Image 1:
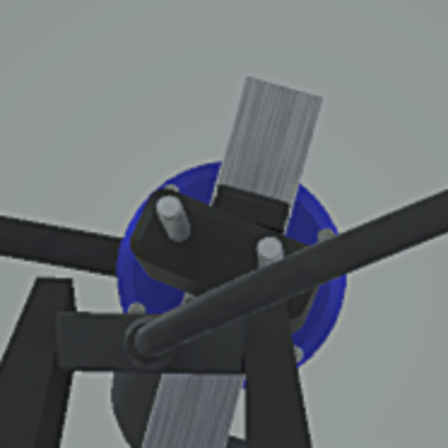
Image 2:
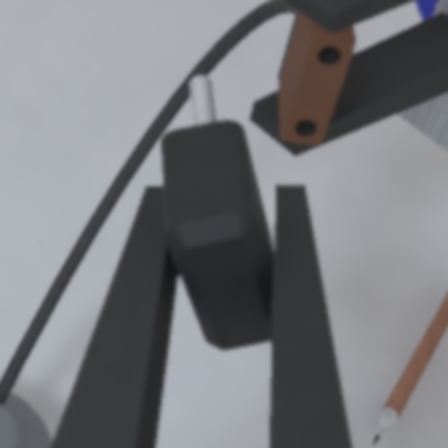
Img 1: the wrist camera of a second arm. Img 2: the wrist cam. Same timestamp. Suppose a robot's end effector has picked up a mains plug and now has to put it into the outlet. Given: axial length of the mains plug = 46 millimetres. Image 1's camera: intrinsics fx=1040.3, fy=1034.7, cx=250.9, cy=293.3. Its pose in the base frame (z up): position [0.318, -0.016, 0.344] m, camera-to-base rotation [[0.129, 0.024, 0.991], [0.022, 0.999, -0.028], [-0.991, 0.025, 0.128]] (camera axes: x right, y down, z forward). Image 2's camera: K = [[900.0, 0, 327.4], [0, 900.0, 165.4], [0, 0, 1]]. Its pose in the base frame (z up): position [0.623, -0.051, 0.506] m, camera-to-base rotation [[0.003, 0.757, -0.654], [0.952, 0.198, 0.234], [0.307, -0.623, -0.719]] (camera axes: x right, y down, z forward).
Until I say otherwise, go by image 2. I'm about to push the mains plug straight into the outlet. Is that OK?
No. Tilt the mains plug's tail end 5° left and 4° towards the camera, pivoting on its tip. Turn it 22° clockwise, as seen from its tail end. Shift the mains plug 21.9 mm right and 3.6 mm towards the camera. Then push it straight in.

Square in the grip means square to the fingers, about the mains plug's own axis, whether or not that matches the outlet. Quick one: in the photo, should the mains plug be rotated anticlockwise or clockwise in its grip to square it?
It should be rotated clockwise in its grip.

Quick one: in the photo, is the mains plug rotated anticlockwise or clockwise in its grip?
It's rotated anticlockwise in its grip.
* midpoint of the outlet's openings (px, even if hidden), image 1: [163, 344]
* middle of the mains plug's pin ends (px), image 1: [218, 227]
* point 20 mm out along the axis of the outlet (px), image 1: [171, 345]
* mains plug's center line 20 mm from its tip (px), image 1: [225, 251]
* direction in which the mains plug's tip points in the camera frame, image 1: [-0.03, -0.17, -0.99]
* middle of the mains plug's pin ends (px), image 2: [210, 116]
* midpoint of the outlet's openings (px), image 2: [317, 93]
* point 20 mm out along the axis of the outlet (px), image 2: [324, 157]
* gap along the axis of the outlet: 2.3 mm
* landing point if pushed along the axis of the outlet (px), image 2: [211, 110]
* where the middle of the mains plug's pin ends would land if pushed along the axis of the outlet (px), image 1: [218, 226]

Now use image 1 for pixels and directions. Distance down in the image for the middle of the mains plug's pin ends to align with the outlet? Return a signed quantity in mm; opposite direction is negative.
20.2

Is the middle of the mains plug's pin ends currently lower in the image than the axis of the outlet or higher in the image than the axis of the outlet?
higher
